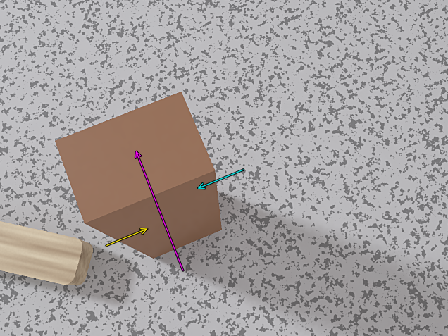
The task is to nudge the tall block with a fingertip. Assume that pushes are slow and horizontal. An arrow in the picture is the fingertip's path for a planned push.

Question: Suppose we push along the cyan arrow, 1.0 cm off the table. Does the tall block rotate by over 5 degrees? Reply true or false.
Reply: true
